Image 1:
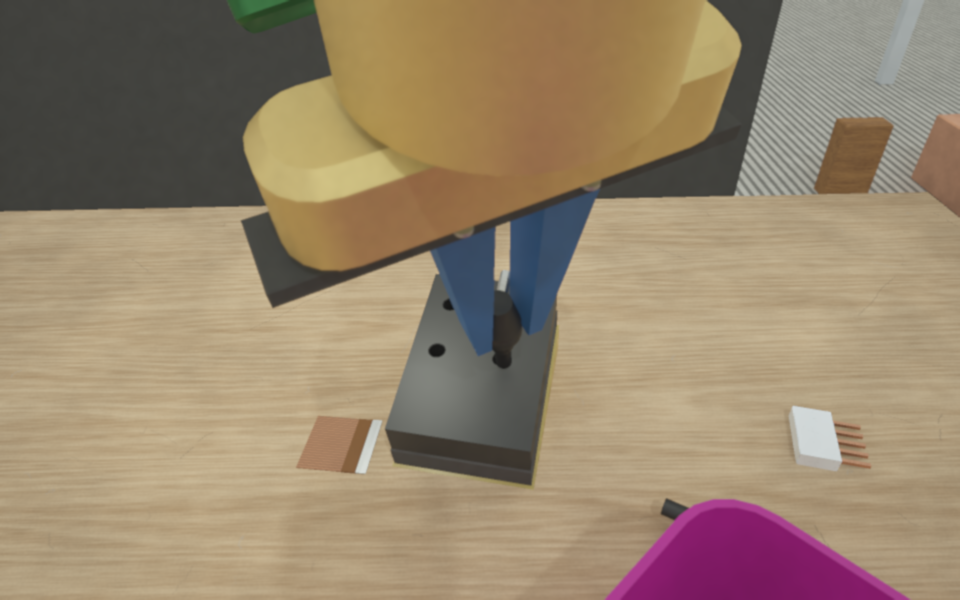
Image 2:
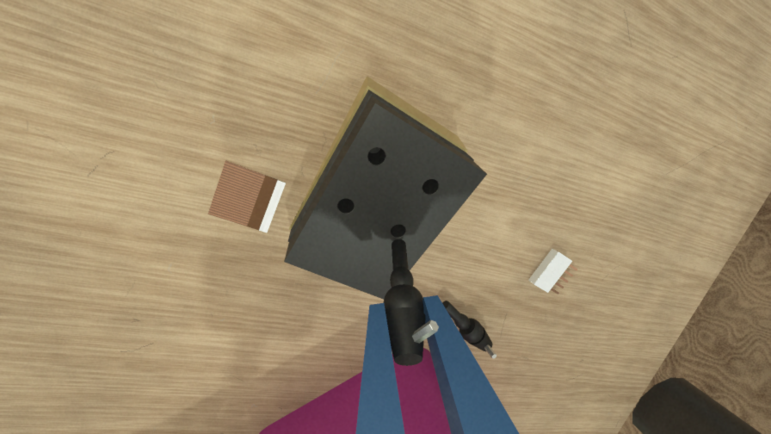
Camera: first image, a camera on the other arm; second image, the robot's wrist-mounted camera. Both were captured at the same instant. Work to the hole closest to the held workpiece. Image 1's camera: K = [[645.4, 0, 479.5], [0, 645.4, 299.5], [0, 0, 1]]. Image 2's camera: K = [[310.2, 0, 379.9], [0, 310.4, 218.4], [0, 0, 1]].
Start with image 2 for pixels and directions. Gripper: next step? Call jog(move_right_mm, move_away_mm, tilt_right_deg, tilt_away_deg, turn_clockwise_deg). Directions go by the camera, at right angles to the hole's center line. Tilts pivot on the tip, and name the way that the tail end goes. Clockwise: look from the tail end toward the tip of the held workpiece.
jog(1.4, -3.9, 8, -10, 0)
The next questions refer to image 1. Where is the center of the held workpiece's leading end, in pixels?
(503, 361)
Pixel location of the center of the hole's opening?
(501, 358)
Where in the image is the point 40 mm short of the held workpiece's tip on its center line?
(499, 316)
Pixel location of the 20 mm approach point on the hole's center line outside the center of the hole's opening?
(499, 327)
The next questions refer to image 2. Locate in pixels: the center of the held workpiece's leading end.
(398, 243)
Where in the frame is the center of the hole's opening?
(398, 231)
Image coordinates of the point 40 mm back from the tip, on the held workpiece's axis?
(405, 330)
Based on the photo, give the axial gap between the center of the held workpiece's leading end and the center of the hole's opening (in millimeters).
3.6 mm
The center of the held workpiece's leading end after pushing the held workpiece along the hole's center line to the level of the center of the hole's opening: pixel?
(397, 239)
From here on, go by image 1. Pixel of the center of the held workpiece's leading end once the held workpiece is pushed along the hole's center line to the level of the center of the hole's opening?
(504, 367)
